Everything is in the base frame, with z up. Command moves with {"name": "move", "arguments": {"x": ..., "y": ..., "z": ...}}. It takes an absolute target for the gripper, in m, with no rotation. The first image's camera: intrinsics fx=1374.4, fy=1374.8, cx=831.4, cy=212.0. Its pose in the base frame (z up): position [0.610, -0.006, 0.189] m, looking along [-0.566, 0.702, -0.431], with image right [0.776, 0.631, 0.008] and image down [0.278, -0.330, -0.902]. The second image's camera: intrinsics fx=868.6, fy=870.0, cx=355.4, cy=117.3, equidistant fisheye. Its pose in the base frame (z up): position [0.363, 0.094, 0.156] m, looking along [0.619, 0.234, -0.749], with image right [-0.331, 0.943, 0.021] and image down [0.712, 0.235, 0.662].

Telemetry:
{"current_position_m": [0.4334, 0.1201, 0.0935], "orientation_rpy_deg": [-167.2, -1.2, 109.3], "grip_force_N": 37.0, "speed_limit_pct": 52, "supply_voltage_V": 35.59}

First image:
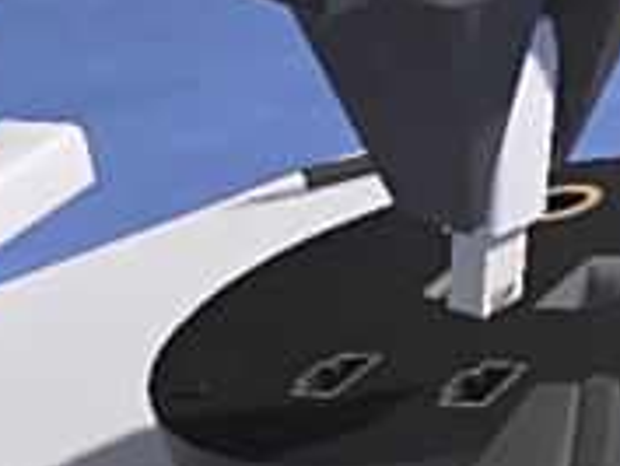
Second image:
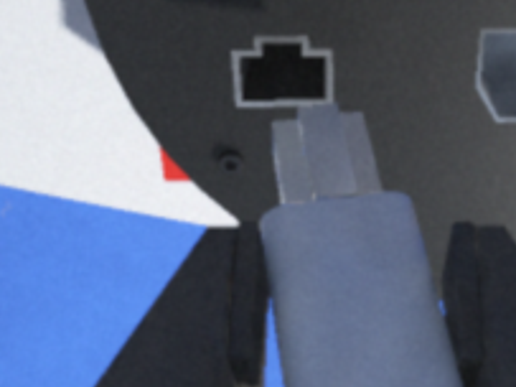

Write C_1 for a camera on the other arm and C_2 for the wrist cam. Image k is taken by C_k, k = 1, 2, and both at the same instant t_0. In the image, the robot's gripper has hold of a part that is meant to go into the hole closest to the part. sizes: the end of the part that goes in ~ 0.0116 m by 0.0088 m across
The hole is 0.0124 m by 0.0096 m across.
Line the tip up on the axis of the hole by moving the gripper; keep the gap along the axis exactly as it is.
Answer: {"name": "move", "arguments": {"x": 0.4344, "y": 0.1151, "z": 0.0934}}
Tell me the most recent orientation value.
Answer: [-167.2, -1.2, 109.3]
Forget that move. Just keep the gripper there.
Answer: {"name": "move", "arguments": {"x": 0.4334, "y": 0.1201, "z": 0.0935}}
